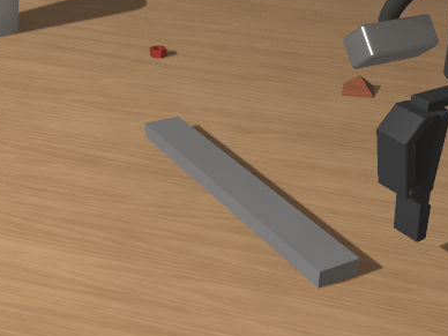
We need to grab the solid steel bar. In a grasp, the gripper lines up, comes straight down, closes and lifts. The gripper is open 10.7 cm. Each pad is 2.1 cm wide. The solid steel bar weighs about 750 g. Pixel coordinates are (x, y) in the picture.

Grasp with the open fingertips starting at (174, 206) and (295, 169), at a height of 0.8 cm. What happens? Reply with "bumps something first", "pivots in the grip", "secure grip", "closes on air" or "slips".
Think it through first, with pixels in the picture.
Way in: clear.
The fingers overlap it by 0.5 cm from their tips.
Width at the pads: 3.1 cm
Once gripped, the pads press on it head-on.
Weight: about 750 g
Center of mass: (237, 188), 0.1 cm horizontally from the middle of where it's gripped
The pads can hold that.
Answer: secure grip
